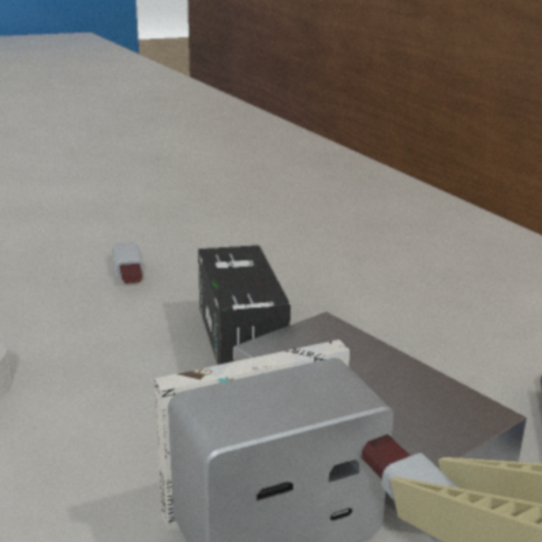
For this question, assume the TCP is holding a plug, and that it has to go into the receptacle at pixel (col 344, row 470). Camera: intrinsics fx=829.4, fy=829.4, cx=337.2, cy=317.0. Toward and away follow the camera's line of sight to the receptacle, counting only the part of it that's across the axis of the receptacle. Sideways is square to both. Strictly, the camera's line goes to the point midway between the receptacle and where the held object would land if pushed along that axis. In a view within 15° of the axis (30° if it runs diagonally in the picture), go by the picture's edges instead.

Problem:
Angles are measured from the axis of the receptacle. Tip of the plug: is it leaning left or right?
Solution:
Left.

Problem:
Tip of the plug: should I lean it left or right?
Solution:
Right.

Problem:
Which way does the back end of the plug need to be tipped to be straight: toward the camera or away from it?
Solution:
The back end needs to be tipped toward the camera.

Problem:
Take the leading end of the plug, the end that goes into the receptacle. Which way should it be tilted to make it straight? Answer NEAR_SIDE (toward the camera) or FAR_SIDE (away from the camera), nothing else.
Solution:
FAR_SIDE

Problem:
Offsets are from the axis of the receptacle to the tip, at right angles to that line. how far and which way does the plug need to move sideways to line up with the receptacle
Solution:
15 mm left

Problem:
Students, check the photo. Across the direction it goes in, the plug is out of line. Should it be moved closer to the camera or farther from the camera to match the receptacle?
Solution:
Farther

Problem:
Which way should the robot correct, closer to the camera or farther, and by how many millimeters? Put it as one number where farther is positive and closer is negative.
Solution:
+8 mm
